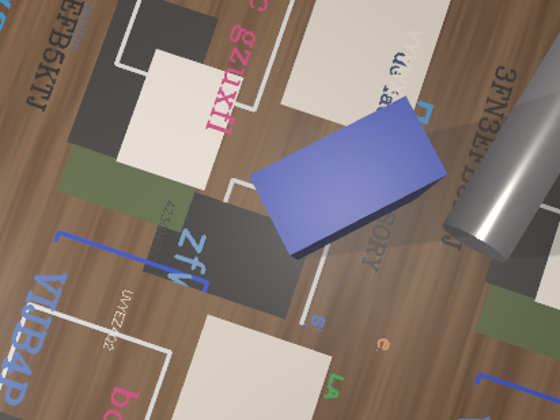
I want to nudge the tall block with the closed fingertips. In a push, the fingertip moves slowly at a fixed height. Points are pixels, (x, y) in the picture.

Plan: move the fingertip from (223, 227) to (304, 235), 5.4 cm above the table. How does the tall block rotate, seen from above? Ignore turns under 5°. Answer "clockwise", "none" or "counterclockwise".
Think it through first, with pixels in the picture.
In the picture, it goes mostly right.
The center of mass is at (344, 189). Projected to the push's height, it's at (346, 182).
The push's line passes below the center of mass.
Pushing right, below the center of mass, turns it counterclockwise.
Answer: counterclockwise
